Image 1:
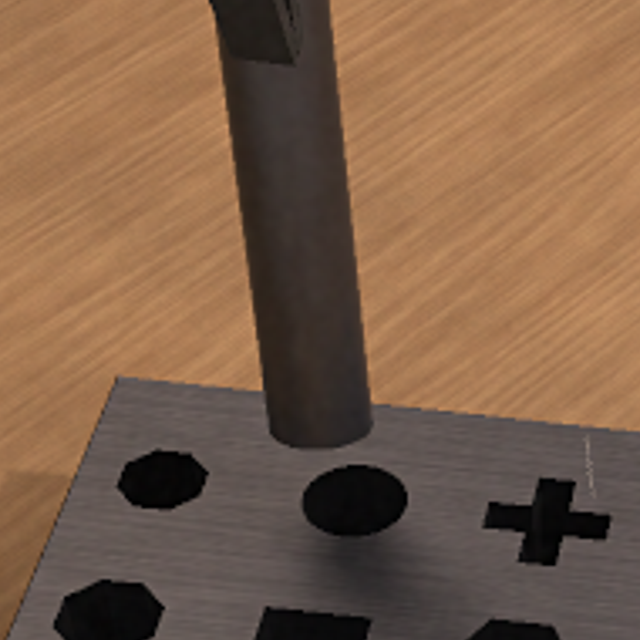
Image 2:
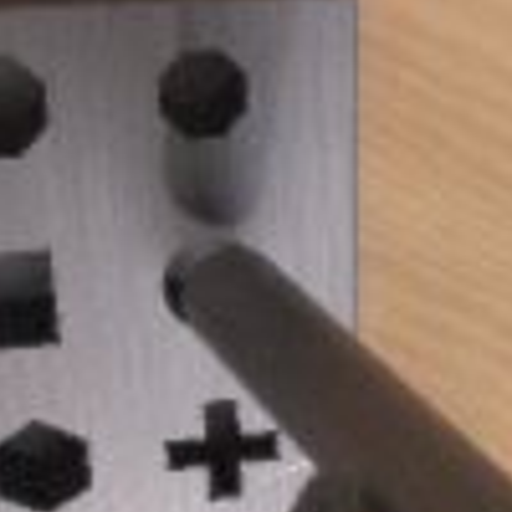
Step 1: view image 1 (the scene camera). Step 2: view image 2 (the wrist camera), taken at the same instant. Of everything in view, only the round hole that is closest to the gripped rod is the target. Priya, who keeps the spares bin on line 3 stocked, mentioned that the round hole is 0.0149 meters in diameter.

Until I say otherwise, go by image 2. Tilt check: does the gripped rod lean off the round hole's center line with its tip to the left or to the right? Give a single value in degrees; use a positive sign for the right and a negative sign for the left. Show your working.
Tip at (231, 296)
50 mm back along its center line: (385, 450)
If it were straight, that would be at (290, 484)
The difference has a component of 101.2 px to the right
At about 9.2 px/mm, that's 101.2 / 9.2 = 11.0 mm
Its tail end leans asin(11.0 / 50) = 13° that way, so its tip points to the left
=> -13
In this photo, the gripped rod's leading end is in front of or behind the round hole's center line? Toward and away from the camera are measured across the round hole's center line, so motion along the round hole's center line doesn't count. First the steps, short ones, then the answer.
Image 2: tip at (231, 296), round hole at (213, 285)
Image 1: tip at (321, 425), round hole at (354, 500)
Let g be the gap along the axis, d the offset away from image 2's camera, and s the offset to the right in image 2
s ≈ 1.9 mm
In image 2 it looks 2.1 mm out along the axis: 0.41 g + 0.91 d - 0.01 s = 2.1
In image 1 it looks 10.7 mm out along the axis: 0.74 g - 0.06 d + 0.67 s = 10.7
Solving: g = 12.5 mm, d = -3.3 mm
=> in front
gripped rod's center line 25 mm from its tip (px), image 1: (301, 255)
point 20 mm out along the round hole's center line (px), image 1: (339, 390)
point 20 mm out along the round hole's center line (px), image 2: (231, 345)
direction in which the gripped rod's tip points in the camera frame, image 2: [-0.40, -0.45, 0.80]
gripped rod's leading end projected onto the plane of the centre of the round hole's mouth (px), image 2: (220, 260)
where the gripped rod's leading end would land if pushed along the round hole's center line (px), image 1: (330, 492)
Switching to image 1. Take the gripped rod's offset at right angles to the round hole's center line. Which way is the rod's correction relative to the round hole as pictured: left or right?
Right
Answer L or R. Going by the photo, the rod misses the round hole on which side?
L
